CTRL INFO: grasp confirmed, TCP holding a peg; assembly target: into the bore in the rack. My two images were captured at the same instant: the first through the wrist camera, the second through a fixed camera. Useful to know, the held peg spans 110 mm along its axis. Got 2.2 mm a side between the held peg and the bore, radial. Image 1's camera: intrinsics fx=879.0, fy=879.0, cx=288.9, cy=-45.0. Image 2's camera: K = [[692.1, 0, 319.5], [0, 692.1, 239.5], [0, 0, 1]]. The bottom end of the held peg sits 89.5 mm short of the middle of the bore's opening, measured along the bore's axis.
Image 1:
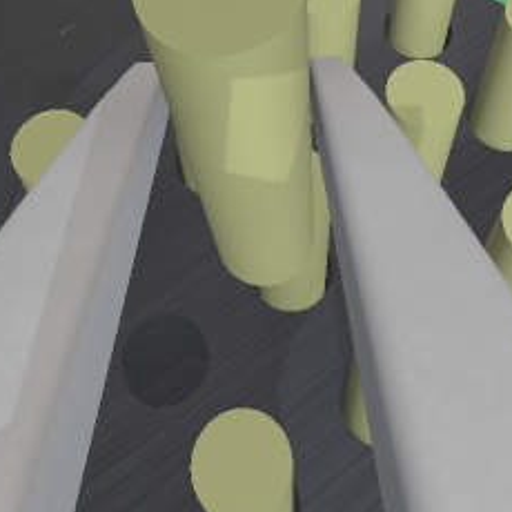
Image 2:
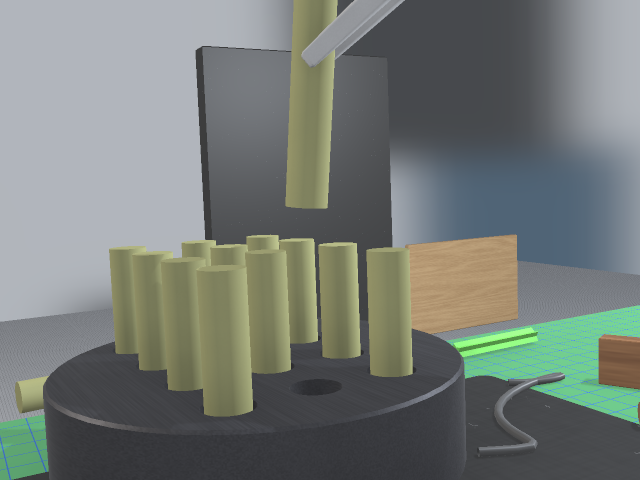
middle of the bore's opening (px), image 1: (165, 359)
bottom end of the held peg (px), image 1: (265, 235)
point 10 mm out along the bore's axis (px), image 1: (161, 349)
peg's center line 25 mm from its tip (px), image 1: (258, 199)
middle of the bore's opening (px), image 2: (315, 386)
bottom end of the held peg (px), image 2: (306, 206)
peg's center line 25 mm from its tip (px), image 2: (308, 160)
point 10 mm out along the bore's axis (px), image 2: (315, 367)
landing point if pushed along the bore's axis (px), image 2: (312, 369)
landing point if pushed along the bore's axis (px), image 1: (272, 346)

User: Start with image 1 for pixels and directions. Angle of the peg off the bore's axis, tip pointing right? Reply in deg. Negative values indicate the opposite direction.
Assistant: 3.0

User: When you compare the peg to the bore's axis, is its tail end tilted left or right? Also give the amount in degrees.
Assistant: 3.0° left

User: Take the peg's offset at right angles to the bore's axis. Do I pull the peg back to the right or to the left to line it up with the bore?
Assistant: left

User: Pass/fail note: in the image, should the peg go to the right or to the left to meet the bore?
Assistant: To the left

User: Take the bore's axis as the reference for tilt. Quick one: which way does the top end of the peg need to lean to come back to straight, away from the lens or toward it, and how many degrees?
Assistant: Away from the lens, 4.3°

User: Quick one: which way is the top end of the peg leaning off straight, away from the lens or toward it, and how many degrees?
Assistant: Toward the lens, 4.3°

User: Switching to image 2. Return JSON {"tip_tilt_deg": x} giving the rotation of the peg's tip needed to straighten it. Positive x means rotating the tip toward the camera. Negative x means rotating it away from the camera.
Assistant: {"tip_tilt_deg": 2.0}

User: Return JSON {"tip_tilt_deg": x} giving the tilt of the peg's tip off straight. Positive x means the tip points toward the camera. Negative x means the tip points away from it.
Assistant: {"tip_tilt_deg": -2.0}
